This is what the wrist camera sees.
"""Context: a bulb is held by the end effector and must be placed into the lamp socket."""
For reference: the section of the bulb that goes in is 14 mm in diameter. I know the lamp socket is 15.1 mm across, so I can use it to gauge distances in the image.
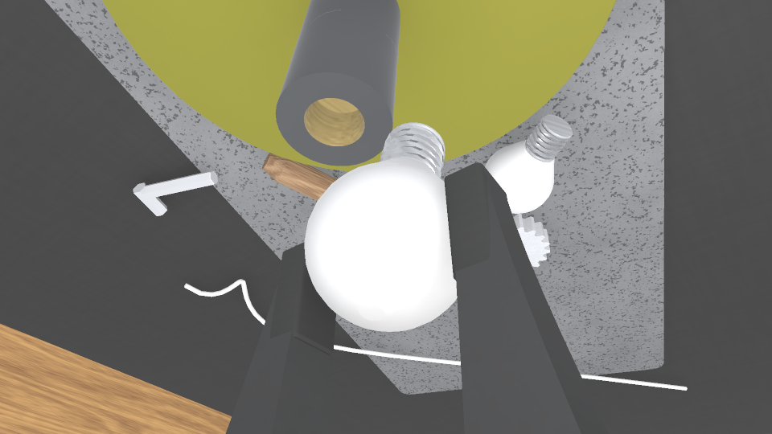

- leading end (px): (415, 147)
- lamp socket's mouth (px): (334, 123)
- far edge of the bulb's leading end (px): (411, 169)
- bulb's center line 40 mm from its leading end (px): (380, 279)
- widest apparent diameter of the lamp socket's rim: 61 px
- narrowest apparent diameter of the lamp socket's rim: 47 px
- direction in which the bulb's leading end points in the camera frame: [0.19, -0.66, 0.73]

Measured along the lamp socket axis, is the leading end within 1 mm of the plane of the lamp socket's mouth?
no
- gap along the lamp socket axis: 11.5 mm
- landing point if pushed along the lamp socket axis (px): (416, 115)

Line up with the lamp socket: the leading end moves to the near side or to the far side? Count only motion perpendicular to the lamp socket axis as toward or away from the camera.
far side

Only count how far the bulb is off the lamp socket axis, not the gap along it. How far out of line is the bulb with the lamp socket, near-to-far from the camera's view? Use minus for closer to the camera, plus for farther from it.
-5.3 mm

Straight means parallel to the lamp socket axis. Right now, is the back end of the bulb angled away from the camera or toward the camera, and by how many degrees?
Toward the camera, 5 degrees

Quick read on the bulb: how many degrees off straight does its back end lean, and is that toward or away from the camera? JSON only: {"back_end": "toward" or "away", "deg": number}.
{"back_end": "toward", "deg": 5}

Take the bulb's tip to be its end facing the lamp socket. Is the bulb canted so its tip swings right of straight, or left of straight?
Right
